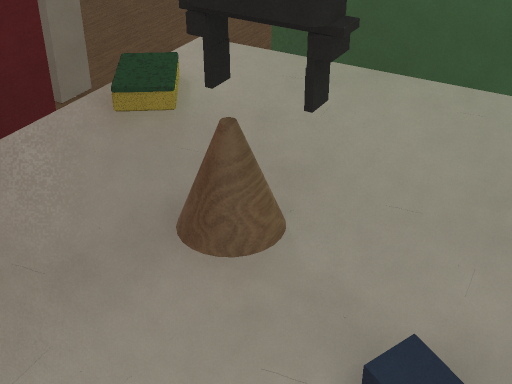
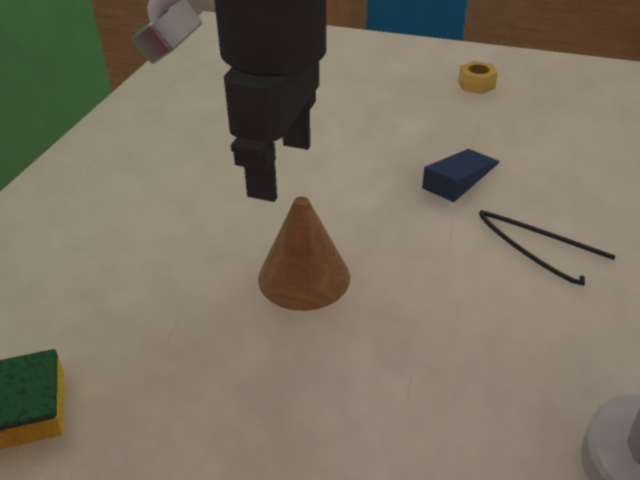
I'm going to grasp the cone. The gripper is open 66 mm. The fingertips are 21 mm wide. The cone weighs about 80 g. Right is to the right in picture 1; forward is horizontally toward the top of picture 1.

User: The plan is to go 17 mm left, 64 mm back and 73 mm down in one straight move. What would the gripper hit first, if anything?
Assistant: The cone
